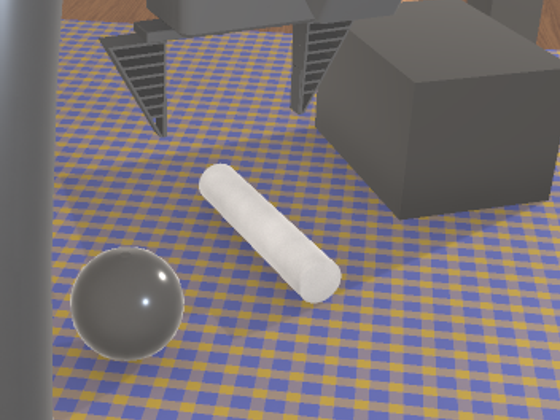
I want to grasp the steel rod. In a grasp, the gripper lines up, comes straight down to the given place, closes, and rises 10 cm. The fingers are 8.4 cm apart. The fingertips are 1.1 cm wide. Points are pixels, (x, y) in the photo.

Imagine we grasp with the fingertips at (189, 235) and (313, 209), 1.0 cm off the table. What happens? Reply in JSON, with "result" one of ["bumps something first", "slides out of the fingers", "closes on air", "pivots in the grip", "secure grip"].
{"result": "secure grip"}
